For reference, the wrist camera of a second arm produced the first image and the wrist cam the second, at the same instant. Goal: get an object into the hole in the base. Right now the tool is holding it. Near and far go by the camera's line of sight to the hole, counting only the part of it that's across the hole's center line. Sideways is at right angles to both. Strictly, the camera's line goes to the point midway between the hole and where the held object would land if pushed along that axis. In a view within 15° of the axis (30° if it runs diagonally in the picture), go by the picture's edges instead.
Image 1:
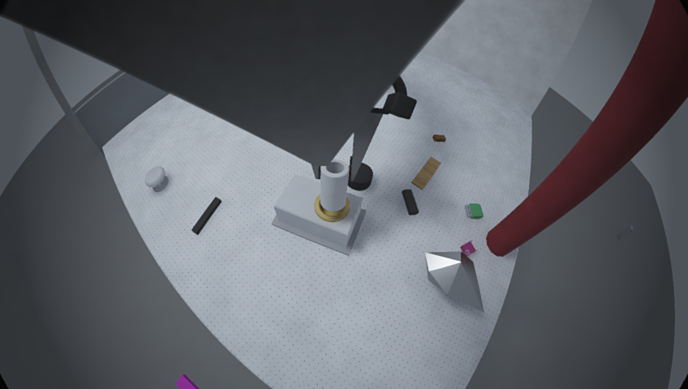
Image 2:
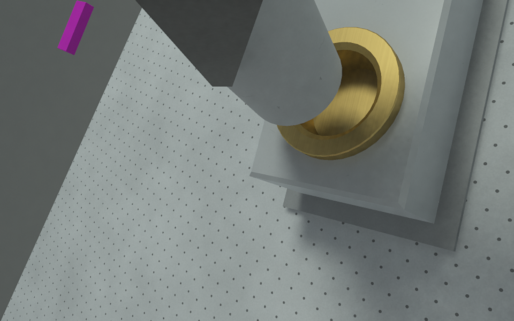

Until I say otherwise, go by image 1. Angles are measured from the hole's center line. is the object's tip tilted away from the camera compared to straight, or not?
no

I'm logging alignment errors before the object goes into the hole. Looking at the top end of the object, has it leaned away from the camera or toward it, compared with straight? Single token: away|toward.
away

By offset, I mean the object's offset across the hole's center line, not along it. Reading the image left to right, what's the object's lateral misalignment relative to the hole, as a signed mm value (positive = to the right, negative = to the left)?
+1 mm

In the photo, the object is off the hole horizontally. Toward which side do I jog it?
The left side

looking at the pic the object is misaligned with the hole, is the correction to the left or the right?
to the left

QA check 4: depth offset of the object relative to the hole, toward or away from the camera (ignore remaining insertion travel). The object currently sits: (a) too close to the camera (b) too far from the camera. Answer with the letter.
a
